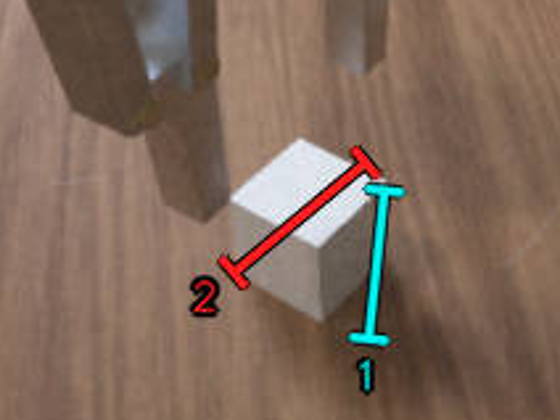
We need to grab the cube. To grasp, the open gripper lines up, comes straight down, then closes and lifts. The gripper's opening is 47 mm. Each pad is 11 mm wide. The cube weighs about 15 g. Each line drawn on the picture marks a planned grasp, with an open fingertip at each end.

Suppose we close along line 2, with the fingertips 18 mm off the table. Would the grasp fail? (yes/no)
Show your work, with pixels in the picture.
Open fingertips: (233, 272) and (365, 162)
Way in: clear.
The fingers overlap it by 8 mm from their tips.
Width at the pads: 25 mm
Once gripped, the pads press on it head-on.
Weight: about 15 g
Center of mass: (310, 229), 1 mm horizontally from the middle of where it's gripped
The pads can hold that.
Answer: no
